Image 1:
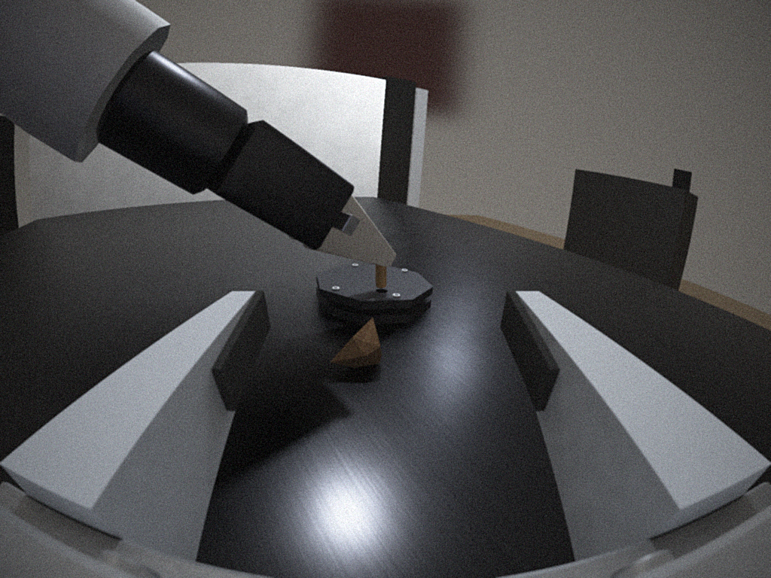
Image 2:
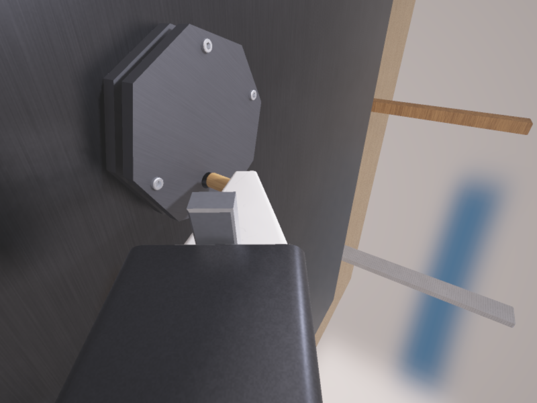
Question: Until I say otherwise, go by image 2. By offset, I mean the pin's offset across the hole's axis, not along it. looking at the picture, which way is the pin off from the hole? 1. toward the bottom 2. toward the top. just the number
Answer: 2

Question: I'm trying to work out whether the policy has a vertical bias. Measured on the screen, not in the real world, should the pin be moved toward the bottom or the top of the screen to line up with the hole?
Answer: Bottom

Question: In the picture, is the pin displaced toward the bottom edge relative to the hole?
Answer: No
